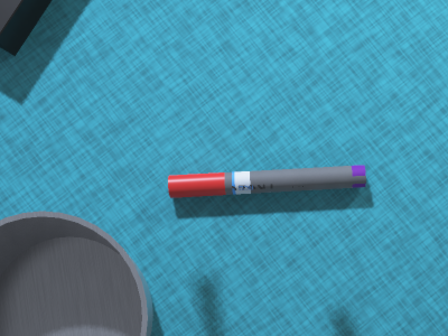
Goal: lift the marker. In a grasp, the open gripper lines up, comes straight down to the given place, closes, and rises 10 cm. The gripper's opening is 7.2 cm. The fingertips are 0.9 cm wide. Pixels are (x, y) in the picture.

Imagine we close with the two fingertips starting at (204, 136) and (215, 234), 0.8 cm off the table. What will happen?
It's held firmly, and lifts cleanly.
